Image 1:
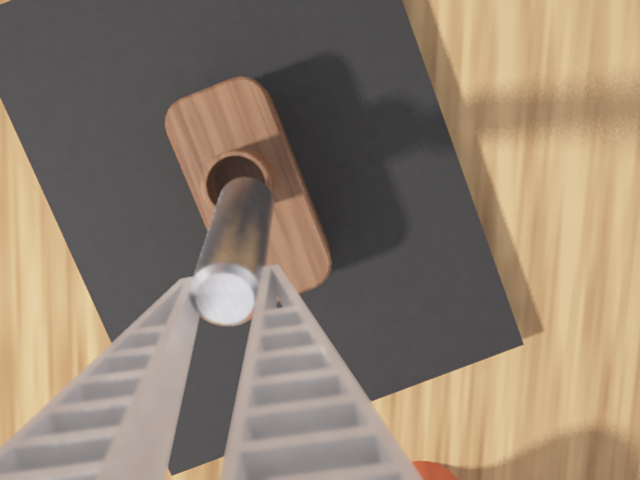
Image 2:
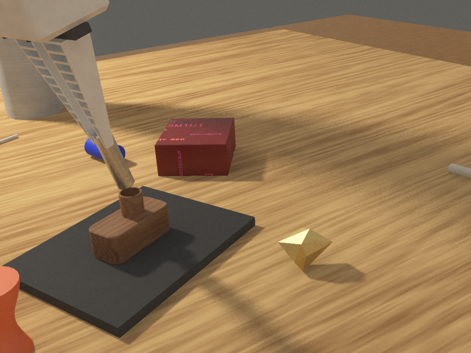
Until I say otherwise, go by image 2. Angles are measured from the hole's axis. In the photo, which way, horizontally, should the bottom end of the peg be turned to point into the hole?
Left

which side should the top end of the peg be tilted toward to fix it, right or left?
right

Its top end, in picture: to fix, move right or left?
right

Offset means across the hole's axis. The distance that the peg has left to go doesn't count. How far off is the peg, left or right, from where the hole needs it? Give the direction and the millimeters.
1.7 mm left

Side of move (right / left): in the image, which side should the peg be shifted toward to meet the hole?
Right

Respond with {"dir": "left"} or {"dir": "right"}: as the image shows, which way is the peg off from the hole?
{"dir": "left"}

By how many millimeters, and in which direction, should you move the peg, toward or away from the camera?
4.4 mm away from the camera

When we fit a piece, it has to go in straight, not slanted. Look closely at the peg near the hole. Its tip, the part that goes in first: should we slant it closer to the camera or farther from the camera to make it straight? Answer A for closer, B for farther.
A

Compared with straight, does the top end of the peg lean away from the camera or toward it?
toward

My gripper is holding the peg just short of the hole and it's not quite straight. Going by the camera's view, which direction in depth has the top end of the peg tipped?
Toward the camera
